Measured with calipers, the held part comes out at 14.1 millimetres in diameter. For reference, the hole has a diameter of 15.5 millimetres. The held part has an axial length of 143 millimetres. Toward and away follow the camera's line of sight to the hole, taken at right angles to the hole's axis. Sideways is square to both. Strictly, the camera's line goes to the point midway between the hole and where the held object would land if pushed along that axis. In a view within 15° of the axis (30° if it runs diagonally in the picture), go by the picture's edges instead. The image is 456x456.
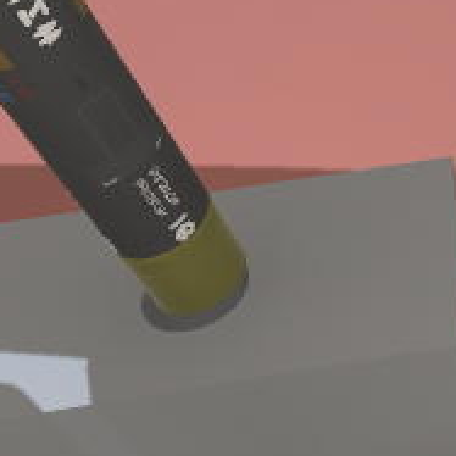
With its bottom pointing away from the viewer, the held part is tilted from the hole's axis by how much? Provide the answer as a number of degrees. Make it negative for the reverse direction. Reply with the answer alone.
2
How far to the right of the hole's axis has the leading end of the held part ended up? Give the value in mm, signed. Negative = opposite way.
1.5
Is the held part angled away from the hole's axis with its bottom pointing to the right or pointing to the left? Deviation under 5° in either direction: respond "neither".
Right
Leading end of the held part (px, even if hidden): (202, 278)
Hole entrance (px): (196, 289)
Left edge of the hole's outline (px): (142, 313)
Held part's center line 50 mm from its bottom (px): (24, 26)
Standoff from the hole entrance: 1.1 mm
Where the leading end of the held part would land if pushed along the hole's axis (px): (204, 283)
